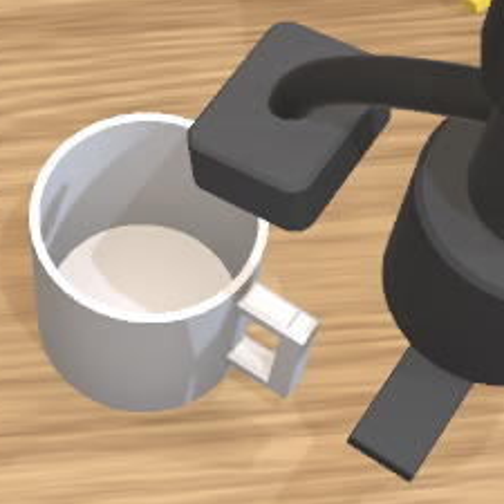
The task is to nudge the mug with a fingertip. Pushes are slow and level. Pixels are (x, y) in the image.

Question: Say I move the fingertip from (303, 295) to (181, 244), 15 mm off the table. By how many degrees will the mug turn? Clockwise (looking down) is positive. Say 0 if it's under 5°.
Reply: -19
